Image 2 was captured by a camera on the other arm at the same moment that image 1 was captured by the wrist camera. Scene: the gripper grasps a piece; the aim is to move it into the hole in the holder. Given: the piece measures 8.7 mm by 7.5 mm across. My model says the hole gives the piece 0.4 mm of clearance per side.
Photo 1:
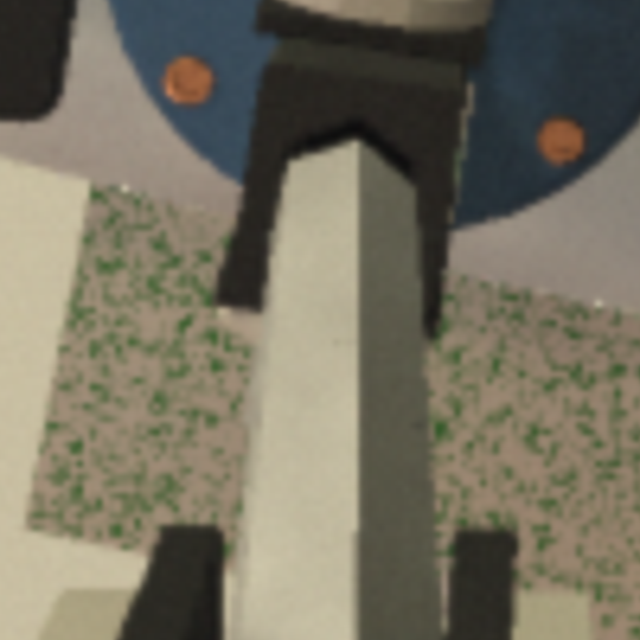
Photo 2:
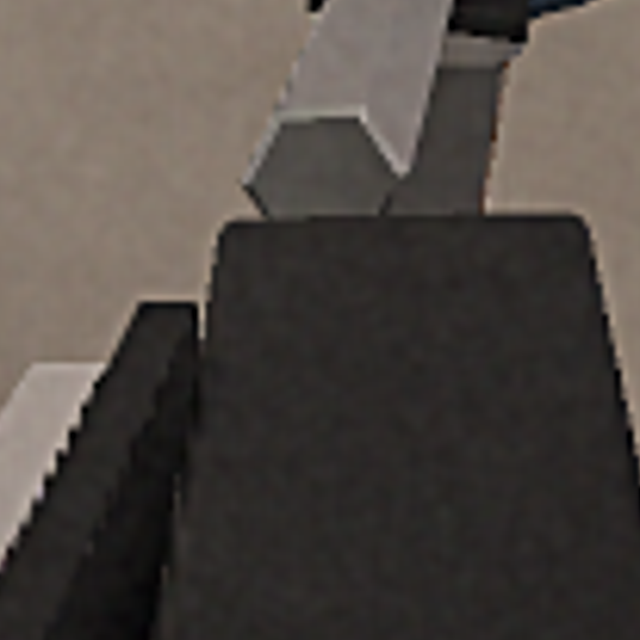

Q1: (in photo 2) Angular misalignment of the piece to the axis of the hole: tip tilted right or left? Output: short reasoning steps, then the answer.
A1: Tip at (323, 180)
30 mm back along its center line: (368, 55)
If it were straight, that would be at (332, 30)
The difference has a component of 36.4 px right
At about 16.41 px/mm, that's 36.4 / 16.41 = 2.2 mm
Its tail end leans asin(2.2 / 30) = 4° that way, so its tip points left
So: left
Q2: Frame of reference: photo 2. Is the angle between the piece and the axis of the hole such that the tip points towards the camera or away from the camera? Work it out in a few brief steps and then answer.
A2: Tip at (323, 180)
30 mm back along its center line: (368, 55)
If it were straight, that would be at (332, 30)
The difference has a component of 24.2 px away from the camera
At about 15.61 px/mm, that's 24.2 / 15.61 = 1.6 mm
Its tail end leans asin(1.6 / 30) = 3° that way, so its tip points towards the camera
So: towards
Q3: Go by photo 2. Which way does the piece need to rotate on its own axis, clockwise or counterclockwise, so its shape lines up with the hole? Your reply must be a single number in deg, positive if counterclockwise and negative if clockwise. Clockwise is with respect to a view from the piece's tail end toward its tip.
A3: 3
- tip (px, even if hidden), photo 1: (344, 208)
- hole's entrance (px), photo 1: (347, 188)
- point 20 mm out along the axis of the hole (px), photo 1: (332, 244)
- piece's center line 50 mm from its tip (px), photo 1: (335, 509)
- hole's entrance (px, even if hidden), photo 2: (404, 373)
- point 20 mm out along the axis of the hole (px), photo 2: (401, 222)
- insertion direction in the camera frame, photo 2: [0.13, 0.17, -0.98]
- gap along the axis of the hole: 28.6 mm
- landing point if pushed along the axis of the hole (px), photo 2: (311, 388)
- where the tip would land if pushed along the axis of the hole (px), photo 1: (364, 134)
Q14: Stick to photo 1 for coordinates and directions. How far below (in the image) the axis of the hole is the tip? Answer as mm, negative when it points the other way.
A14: -3.8
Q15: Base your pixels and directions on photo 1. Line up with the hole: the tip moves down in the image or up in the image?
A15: down
